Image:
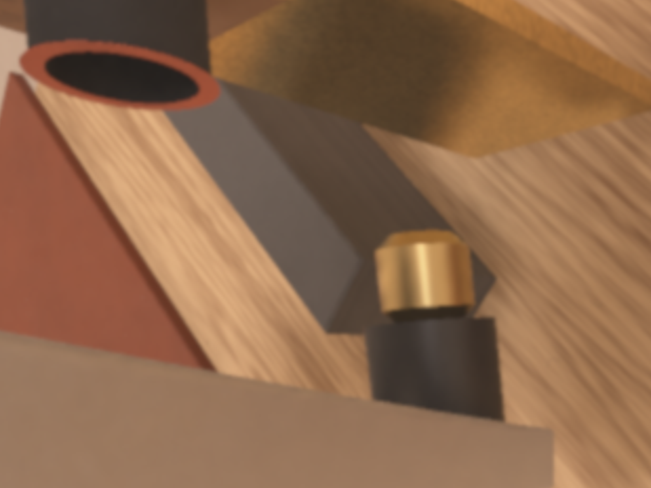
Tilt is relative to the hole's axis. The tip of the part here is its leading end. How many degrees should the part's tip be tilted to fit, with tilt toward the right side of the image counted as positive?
4°
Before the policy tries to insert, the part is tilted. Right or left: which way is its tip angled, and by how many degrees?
Left, 4 degrees
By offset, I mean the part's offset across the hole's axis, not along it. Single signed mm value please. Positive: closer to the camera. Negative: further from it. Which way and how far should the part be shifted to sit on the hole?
25
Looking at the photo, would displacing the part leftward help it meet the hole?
Yes
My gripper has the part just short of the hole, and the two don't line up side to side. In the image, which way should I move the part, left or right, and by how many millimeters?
Left, 36 mm
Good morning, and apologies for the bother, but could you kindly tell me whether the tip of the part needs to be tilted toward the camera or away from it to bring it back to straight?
Away
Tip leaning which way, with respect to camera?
Toward the camera.
